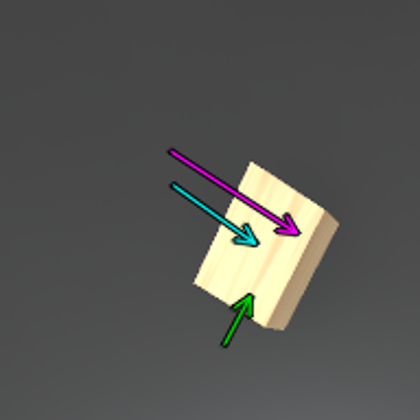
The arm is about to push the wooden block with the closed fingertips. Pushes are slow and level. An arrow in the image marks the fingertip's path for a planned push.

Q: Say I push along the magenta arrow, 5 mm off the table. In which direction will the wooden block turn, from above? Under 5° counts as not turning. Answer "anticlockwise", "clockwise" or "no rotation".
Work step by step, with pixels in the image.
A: The push goes from (171, 151) to (296, 233).
In the image, it goes mostly right.
The center of mass is at (268, 252). Projected to the push's height, it's at (274, 254).
The push's line passes above the center of mass.
Pushing right, above the center of mass, turns it clockwise.
Answer: clockwise
